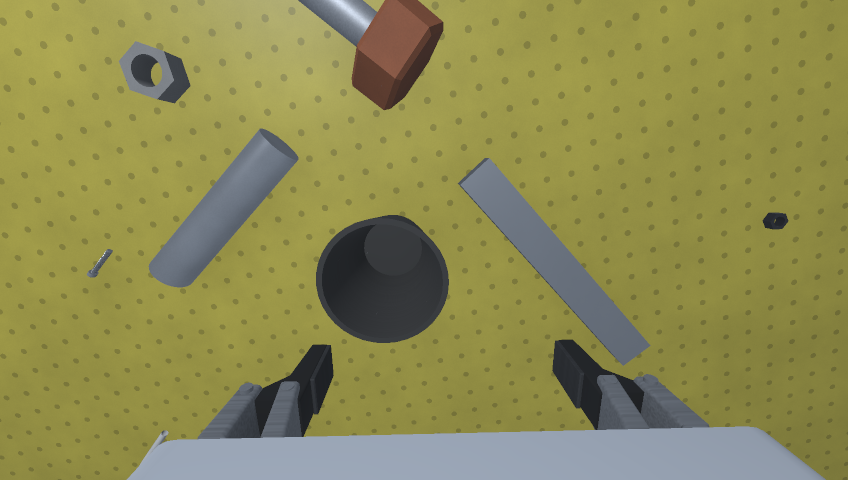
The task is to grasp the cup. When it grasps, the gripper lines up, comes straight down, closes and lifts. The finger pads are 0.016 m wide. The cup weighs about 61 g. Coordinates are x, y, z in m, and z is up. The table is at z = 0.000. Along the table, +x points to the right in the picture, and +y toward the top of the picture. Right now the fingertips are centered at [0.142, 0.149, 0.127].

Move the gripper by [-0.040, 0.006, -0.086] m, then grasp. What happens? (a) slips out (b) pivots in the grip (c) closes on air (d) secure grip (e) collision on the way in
d

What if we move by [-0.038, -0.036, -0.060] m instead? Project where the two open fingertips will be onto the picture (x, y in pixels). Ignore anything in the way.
[303, 354] and [457, 350]

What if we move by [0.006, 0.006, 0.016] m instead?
[337, 371] and [585, 366]

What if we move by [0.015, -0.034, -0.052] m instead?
[379, 357] and [538, 354]

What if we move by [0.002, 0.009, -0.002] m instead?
[335, 340] and [556, 336]

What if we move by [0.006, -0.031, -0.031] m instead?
[359, 375] and [536, 371]

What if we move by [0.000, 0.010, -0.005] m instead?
[332, 334] and [550, 330]

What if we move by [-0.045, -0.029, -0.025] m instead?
[267, 379] and [452, 376]

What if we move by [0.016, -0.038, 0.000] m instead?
[370, 426] and [578, 422]
